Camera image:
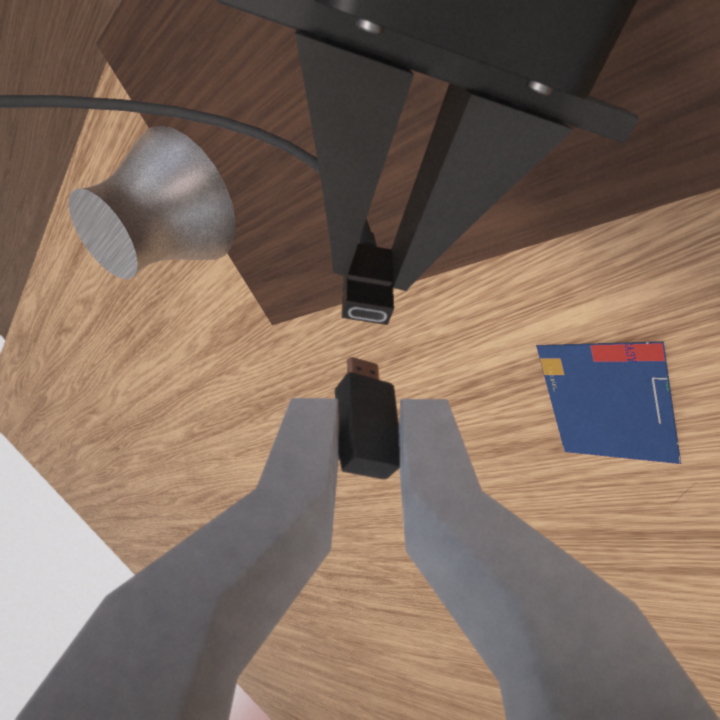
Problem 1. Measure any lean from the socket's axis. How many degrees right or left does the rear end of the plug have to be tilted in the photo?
3.7° left.
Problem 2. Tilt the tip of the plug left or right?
Right
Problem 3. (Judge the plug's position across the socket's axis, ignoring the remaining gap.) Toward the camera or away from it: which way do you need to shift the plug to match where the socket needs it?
Toward
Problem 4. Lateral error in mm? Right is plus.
-1 mm
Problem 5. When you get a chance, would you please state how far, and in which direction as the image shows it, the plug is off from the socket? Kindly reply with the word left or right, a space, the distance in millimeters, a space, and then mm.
left 1 mm
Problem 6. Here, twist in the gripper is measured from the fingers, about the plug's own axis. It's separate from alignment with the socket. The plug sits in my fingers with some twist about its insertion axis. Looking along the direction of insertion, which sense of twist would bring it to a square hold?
Counterclockwise
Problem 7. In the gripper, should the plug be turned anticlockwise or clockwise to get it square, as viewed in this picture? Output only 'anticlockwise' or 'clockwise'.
anticlockwise
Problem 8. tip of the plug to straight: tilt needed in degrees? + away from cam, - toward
-1.6°
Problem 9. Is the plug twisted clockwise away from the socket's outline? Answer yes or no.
Yes
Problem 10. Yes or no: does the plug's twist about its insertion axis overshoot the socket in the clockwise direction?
Yes
